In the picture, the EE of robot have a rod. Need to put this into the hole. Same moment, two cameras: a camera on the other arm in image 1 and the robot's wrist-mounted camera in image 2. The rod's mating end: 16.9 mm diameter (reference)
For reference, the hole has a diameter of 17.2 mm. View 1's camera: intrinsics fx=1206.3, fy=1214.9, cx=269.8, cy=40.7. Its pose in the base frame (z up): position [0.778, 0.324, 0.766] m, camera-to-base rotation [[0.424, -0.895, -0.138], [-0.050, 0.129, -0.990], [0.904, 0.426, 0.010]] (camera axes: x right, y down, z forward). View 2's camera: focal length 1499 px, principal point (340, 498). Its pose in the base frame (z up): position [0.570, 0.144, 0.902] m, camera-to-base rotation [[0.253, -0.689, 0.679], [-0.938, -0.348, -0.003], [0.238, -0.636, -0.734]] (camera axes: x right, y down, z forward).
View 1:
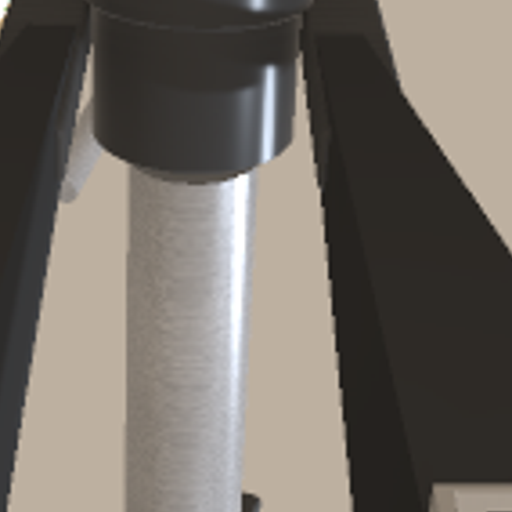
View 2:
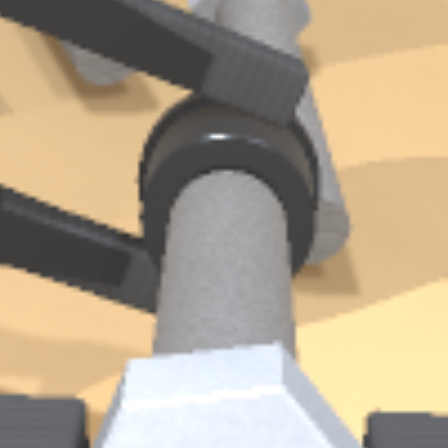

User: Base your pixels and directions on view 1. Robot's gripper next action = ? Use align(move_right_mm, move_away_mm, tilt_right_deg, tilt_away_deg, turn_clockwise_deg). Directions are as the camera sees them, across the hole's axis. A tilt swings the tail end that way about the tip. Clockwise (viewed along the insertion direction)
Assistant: align(-0.1, 0.1, 0, 0, 0)
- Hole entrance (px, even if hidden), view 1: (193, 131)
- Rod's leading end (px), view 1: (193, 154)
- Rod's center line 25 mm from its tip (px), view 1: (188, 322)
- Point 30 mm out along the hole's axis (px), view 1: (187, 333)
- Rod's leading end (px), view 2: (227, 228)
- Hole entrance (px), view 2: (228, 222)
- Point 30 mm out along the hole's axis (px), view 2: (225, 295)
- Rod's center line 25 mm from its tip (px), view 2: (226, 289)
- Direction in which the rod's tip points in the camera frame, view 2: [-0.06, -0.47, 0.88]
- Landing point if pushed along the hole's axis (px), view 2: (228, 221)
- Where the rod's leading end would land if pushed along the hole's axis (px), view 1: (194, 131)
